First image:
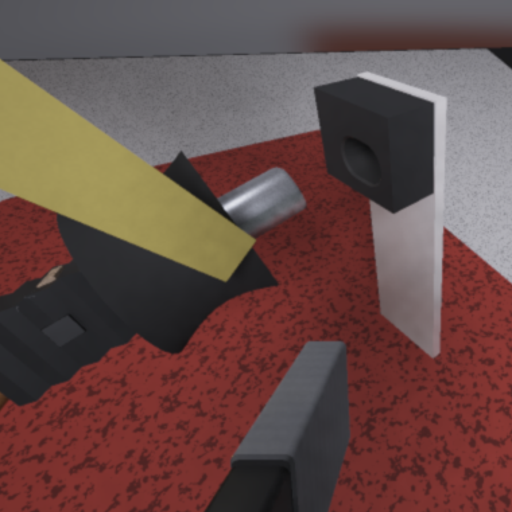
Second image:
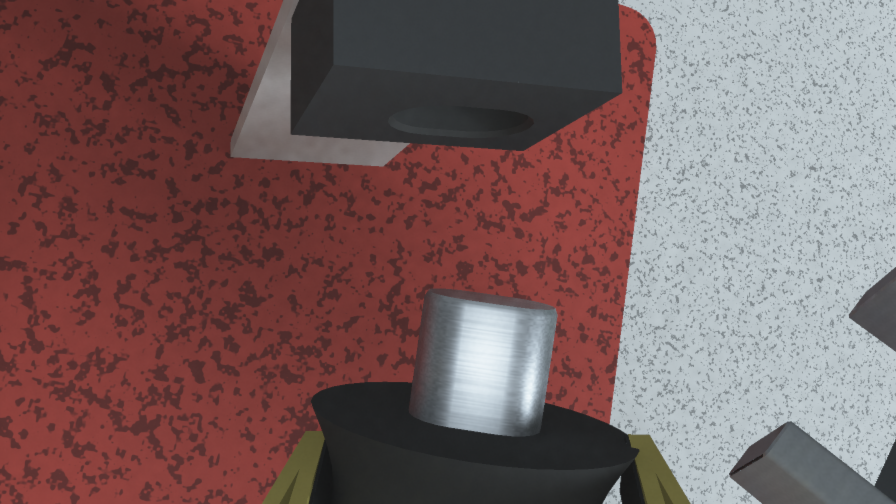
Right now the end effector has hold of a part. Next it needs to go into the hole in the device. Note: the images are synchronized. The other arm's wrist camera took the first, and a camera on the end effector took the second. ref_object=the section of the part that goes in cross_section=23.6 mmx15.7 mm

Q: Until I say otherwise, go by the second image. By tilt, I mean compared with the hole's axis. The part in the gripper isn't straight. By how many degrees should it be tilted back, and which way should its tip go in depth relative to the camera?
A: 10.9°, tip away from the camera
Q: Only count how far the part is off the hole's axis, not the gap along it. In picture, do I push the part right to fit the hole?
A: No
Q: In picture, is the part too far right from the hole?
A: Yes
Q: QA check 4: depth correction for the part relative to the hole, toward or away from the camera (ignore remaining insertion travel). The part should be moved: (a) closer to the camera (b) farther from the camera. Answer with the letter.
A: b
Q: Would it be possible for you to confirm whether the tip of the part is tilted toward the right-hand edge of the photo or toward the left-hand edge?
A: It is tilted toward the right-hand edge.
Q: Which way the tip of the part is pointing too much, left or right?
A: It points too much to the right.
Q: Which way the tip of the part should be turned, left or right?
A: It should be turned to the left.
